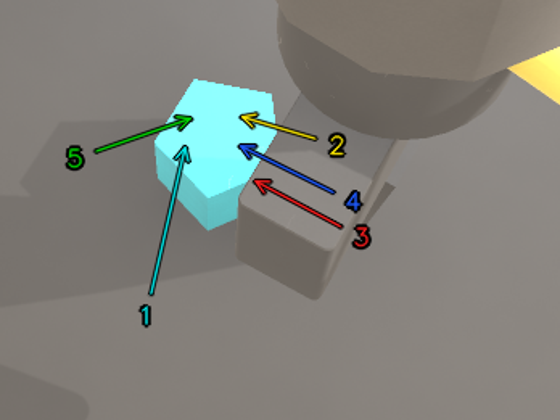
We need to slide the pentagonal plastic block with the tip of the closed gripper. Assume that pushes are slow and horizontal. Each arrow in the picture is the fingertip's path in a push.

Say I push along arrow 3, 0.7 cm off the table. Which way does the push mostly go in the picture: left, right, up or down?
left

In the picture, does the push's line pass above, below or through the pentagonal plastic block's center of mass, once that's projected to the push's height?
Through it

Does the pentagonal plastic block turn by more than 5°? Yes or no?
No
